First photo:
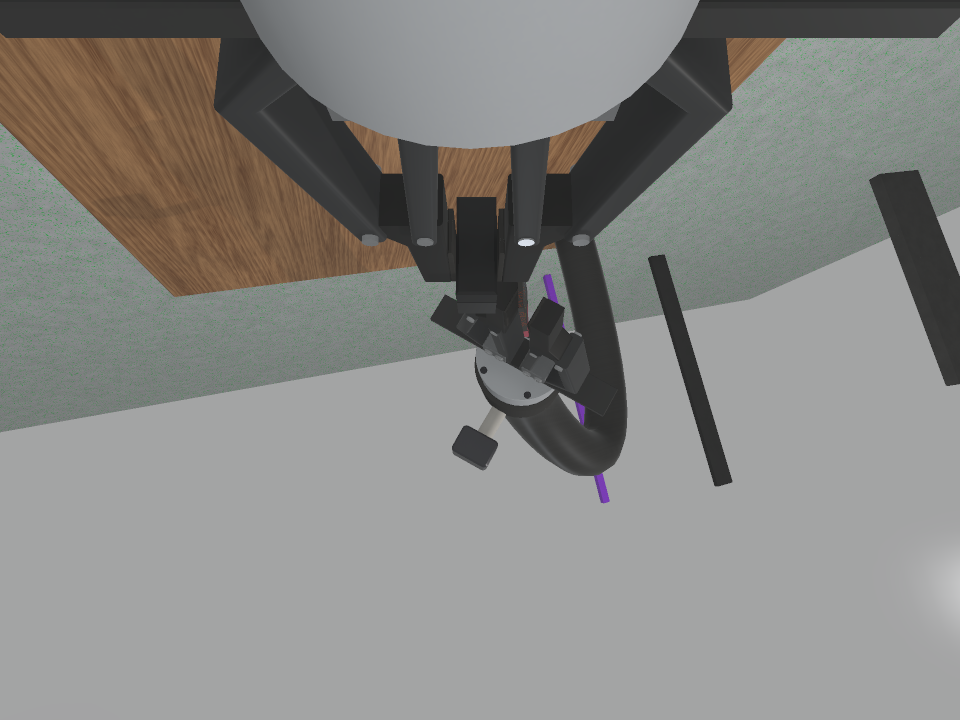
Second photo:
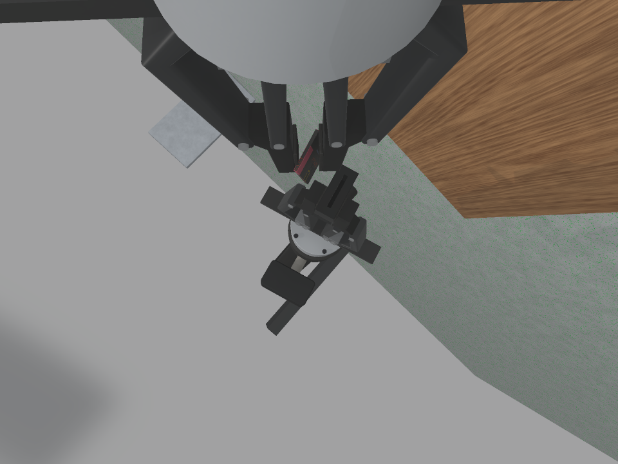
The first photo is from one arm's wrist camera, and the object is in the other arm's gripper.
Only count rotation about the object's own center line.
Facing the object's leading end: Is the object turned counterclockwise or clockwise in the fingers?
Counterclockwise
